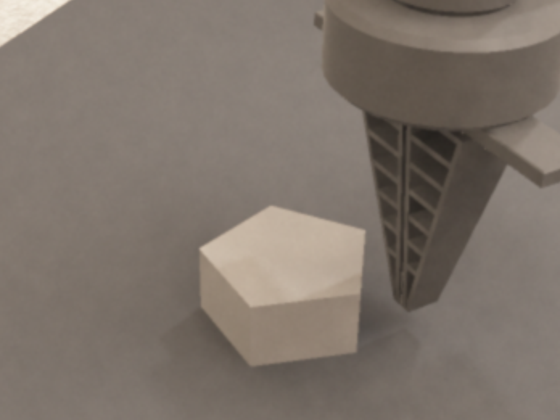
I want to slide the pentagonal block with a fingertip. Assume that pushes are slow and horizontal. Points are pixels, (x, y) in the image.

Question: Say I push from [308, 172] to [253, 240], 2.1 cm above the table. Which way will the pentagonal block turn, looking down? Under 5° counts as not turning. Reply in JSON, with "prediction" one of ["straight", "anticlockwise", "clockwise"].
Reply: {"prediction": "anticlockwise"}
